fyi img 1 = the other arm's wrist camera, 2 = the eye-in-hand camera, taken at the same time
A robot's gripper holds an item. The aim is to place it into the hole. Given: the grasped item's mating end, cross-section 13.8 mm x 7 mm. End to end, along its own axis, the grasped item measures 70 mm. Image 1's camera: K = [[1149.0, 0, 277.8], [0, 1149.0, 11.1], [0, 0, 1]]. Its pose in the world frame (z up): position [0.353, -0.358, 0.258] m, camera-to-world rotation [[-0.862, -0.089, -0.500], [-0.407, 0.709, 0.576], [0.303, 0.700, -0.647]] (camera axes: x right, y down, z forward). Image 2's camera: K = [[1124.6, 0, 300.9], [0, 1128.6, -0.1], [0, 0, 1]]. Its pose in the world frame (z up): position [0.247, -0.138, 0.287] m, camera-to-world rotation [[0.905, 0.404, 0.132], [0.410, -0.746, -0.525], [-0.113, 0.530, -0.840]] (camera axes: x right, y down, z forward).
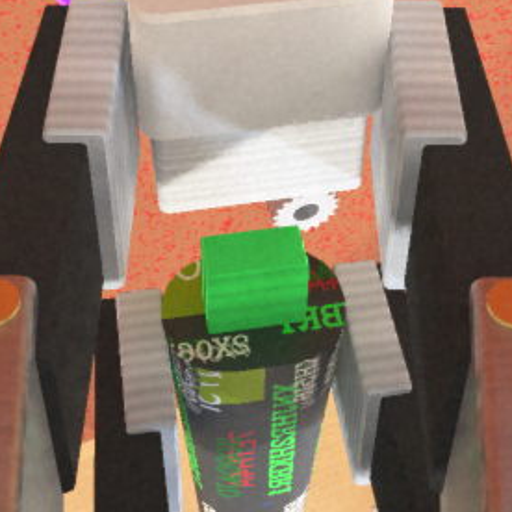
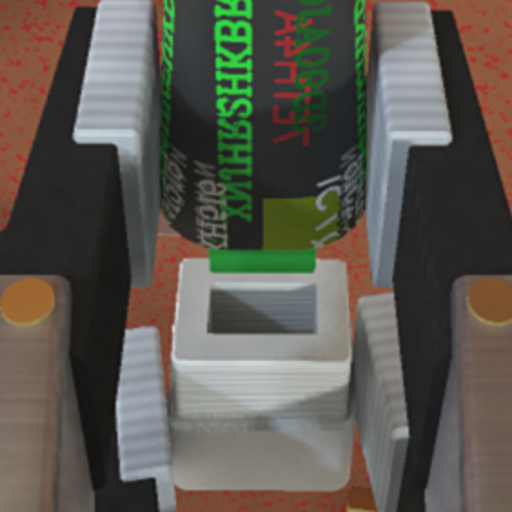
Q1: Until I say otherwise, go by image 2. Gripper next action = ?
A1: Shift the item 3.2 mm away from the camera. Then guide it straight in.
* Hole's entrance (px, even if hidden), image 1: (250, 148)
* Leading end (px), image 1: (254, 249)
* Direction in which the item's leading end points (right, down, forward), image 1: [0.02, -0.76, -0.65]
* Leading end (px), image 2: (262, 252)
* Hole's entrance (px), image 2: (262, 307)
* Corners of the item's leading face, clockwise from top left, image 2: (214, 233), (311, 233), (312, 273), (212, 273)
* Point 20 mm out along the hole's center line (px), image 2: (263, 216)
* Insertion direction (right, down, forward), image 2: [-0.03, 0.78, 0.63]
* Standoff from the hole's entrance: 16.5 mm
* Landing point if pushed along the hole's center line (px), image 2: (262, 326)
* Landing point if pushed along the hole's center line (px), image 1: (255, 167)
